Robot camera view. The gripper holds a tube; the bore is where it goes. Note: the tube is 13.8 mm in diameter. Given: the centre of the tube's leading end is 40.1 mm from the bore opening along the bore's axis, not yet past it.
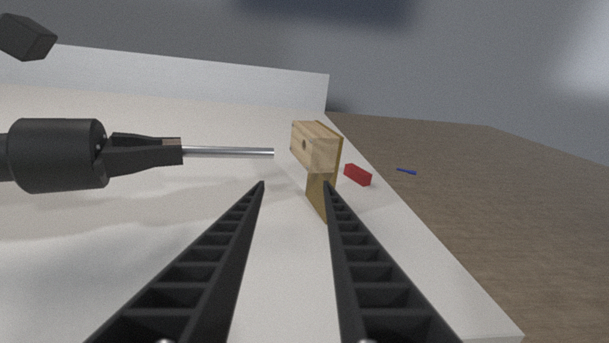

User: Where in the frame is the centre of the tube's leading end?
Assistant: (273, 153)
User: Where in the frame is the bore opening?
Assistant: (303, 145)
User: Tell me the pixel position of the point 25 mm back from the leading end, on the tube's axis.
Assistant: (253, 152)
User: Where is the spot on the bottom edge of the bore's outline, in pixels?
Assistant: (303, 151)
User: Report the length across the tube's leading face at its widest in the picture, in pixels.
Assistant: 11
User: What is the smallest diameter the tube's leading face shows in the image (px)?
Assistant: 2
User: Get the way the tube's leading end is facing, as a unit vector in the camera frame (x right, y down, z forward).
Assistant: [0.97, 0.00, 0.25]
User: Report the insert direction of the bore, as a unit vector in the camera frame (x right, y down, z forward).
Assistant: [0.93, -0.04, 0.35]
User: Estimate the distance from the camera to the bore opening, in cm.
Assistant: 34.6 cm
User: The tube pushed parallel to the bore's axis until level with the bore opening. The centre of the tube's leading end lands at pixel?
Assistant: (303, 152)
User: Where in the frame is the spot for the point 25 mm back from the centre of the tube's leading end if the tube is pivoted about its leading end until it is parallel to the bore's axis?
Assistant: (253, 153)
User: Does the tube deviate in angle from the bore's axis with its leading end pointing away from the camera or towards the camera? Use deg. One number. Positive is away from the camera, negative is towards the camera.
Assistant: -6
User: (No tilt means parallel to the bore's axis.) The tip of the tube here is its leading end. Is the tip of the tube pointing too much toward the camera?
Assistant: Yes
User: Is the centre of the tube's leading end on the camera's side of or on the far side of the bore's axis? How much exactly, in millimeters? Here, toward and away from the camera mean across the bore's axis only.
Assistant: Can't tell exactly from this view: probably between 3.0 mm to the camera's side and 13.0 mm to the far side. I'd look again from closer, or from another side.
